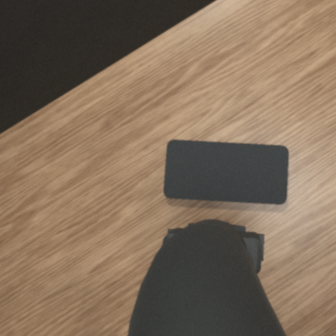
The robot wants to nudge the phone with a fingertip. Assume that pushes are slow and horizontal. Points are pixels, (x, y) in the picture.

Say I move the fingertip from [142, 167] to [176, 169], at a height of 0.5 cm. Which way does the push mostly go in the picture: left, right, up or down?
right

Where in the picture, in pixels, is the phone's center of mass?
[226, 171]

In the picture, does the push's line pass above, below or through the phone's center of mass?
Through it

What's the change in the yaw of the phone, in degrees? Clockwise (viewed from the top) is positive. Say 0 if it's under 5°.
0
